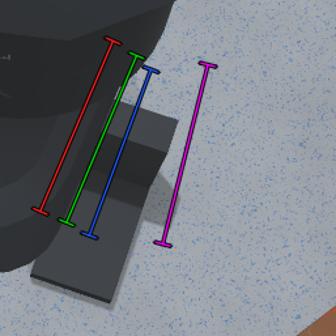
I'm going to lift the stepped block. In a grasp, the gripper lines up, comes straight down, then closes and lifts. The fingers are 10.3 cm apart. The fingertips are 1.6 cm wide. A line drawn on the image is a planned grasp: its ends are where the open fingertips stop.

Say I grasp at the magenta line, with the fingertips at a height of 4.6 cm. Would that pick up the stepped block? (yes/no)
no
